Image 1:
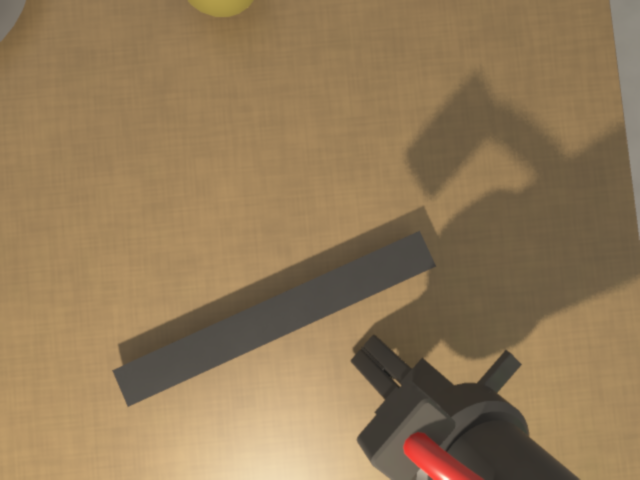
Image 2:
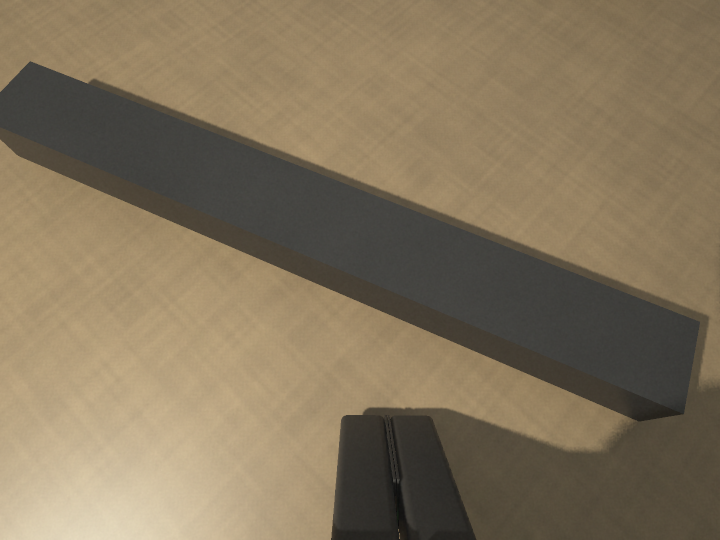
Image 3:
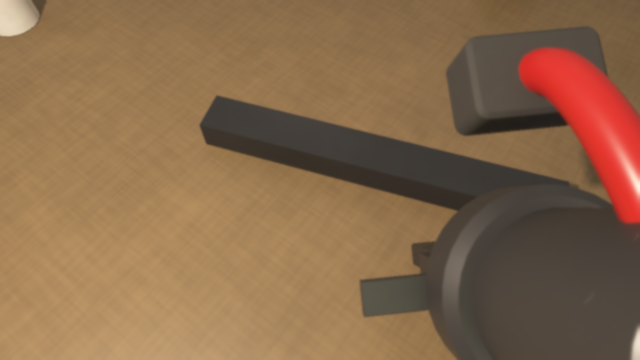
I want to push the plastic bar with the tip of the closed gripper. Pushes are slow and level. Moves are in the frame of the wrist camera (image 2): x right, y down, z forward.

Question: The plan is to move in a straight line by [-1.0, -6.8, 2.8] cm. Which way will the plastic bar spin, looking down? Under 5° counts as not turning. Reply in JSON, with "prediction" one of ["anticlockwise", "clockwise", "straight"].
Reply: {"prediction": "anticlockwise"}
